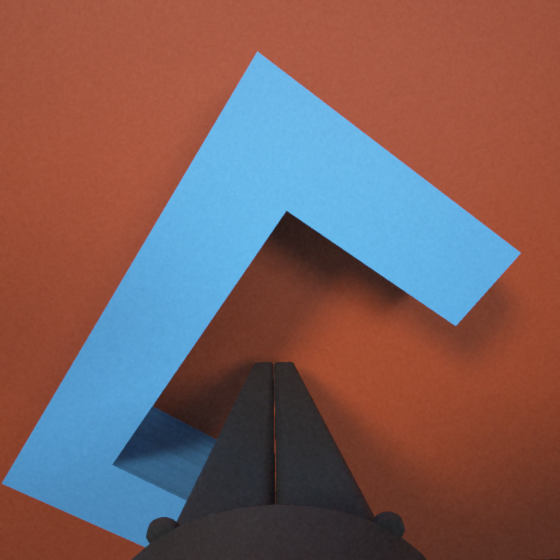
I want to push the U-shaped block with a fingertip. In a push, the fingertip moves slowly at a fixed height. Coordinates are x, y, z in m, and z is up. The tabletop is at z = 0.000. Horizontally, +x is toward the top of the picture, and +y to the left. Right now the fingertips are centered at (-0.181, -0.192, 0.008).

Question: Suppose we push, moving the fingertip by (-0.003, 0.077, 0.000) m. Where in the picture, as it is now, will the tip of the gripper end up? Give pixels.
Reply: (57, 380)

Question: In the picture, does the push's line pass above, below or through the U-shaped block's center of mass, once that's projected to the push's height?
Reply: Below it

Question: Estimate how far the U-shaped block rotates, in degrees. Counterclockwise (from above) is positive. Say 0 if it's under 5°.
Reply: -21

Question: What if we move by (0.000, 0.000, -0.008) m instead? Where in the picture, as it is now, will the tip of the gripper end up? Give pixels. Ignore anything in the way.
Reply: (273, 360)

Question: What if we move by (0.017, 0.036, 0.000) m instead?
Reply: (169, 329)

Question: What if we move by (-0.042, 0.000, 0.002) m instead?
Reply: (274, 470)

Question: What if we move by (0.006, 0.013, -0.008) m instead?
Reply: (237, 344)

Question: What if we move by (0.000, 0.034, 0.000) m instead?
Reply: (177, 372)
